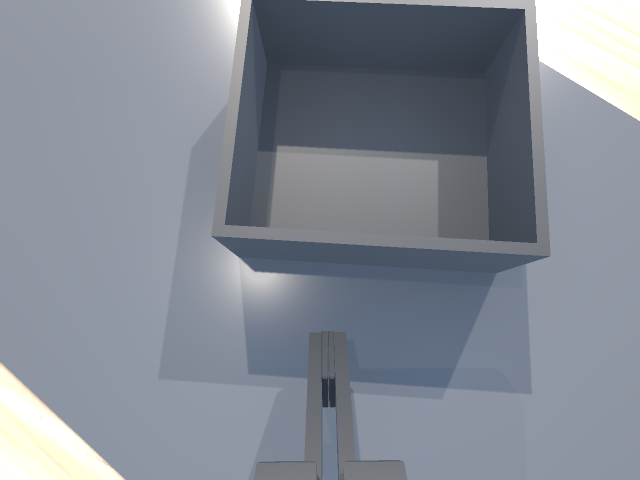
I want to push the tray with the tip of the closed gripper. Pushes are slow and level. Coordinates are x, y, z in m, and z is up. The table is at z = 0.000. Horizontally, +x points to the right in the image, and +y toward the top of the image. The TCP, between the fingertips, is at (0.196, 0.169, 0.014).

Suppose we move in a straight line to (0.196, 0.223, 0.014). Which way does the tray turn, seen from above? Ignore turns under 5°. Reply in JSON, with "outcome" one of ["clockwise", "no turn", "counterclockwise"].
{"outcome": "clockwise"}

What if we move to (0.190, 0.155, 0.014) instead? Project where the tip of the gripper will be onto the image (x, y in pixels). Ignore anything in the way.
(313, 384)
